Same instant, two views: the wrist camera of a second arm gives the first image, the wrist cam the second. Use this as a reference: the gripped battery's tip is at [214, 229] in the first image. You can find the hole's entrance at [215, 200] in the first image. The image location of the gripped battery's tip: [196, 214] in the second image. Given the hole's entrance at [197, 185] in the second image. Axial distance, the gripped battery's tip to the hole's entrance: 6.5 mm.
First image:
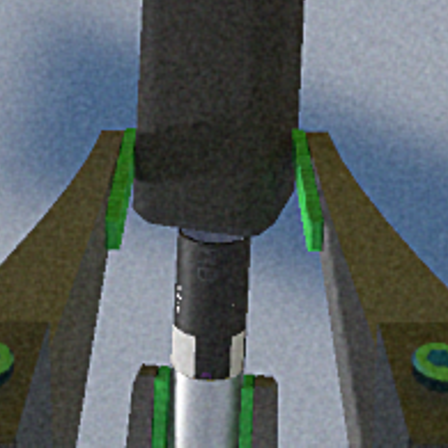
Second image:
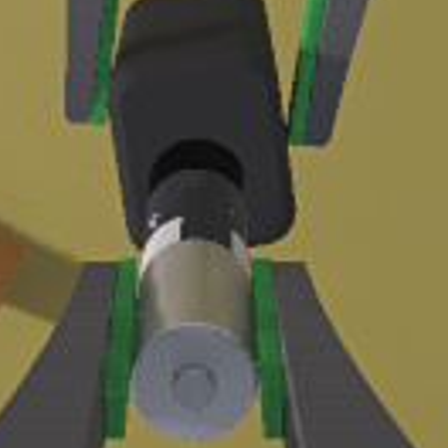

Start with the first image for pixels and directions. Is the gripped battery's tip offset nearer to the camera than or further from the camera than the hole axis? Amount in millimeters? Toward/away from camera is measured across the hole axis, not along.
2.1 mm further

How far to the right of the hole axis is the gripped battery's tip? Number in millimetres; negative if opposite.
0.1
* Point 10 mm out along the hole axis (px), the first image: [213, 251]
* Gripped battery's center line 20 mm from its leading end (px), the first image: [209, 331]
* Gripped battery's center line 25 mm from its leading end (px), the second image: [195, 288]
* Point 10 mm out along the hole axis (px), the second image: [196, 210]
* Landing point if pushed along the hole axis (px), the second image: [196, 198]
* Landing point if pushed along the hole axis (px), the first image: [216, 196]
